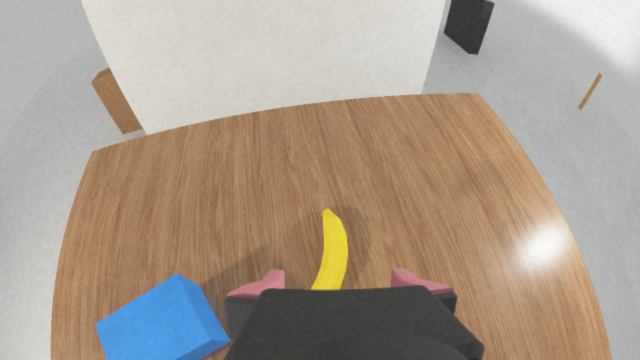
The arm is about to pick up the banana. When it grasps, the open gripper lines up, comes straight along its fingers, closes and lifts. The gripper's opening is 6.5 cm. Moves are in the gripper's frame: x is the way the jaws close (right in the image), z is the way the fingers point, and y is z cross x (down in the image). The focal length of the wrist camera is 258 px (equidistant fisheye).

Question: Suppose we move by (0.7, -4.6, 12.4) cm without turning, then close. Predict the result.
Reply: The fingers miss it, and close on air.

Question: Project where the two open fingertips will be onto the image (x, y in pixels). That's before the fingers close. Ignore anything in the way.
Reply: (307, 197) and (368, 197)

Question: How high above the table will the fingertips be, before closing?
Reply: 4.8 cm

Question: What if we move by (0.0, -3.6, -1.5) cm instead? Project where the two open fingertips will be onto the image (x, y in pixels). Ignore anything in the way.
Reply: (279, 232) and (400, 232)

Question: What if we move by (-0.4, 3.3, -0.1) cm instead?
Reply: (280, 329) and (380, 328)
